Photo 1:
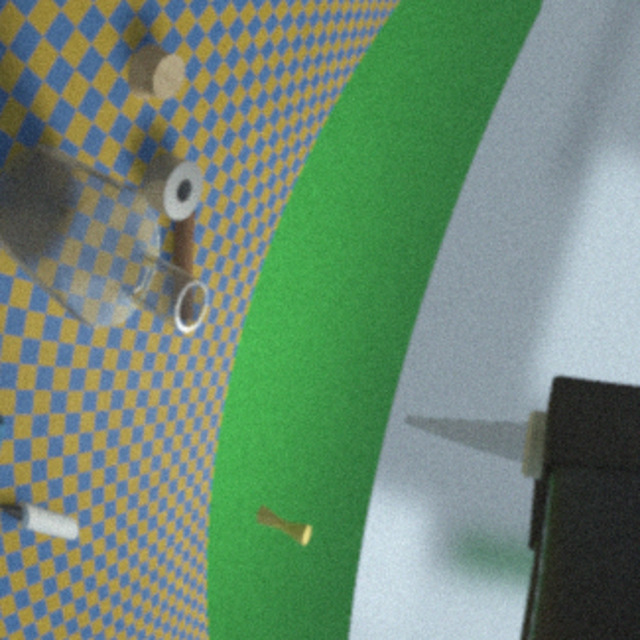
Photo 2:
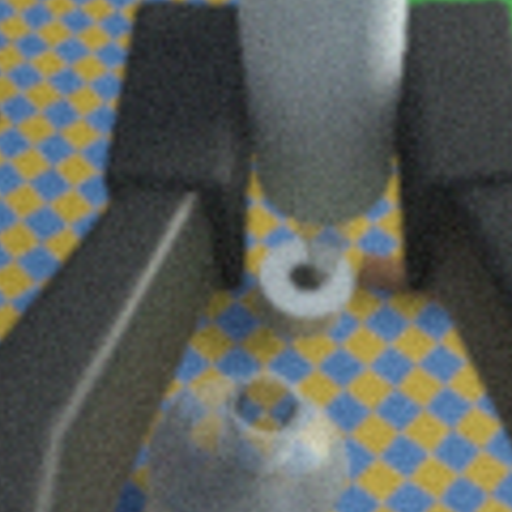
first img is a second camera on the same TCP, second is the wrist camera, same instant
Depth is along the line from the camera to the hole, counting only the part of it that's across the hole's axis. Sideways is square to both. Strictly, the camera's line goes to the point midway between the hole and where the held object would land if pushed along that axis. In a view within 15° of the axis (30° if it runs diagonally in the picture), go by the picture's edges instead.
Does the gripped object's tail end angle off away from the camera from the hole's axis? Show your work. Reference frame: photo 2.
If it were straight, the gripped object would be seen about 29° from end-on
It's seen about 27° from end-on
Its tail end leans 29 - 27 = 2° towards the camera, so its tip points away from the camera
Answer: No
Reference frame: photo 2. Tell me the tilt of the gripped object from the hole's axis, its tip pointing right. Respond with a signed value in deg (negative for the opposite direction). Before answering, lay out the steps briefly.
Tip at [324, 280]
50 mm back along its center line: [322, 30]
If it were straight, that would be at [405, 32]
The difference has a component of 79.9 px left
At about 10.92 px/mm, that's 79.9 / 10.92 = 7.3 mm
Its tail end leans asin(7.3 / 50) = 8° that way, so its tip points right
Answer: 8
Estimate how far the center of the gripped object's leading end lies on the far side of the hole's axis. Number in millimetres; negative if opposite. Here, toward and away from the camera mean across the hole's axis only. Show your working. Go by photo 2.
Photo 2: tip at [324, 280], hole at [266, 405]
Photo 1: tip at [406, 419], hole at [192, 306]
Let g be the gap along the axis, d the offset away from photo 2's camera, and s the offset to the right in photo 2
s ≈ 2.2 mm
In photo 2 it looks 18.4 mm out along the axis: 0.36 g + 0.93 d - 0.01 s = 18.4
In photo 1 it looks 49.2 mm out along the axis: 0.8 g + 0.5 d + 0.34 s = 49.2
Solving: g = 63.6 mm, d = -4.8 mm
Answer: -4.8
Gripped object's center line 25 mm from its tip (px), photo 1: [520, 441]
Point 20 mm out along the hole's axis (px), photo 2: [279, 367]
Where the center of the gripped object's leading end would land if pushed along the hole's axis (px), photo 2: [271, 429]
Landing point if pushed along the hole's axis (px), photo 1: [181, 319]
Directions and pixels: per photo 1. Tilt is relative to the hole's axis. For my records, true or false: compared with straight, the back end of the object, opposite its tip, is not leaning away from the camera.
True
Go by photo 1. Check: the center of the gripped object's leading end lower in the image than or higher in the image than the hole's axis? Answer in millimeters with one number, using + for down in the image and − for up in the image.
4.4
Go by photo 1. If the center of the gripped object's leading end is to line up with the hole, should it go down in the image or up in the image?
Up
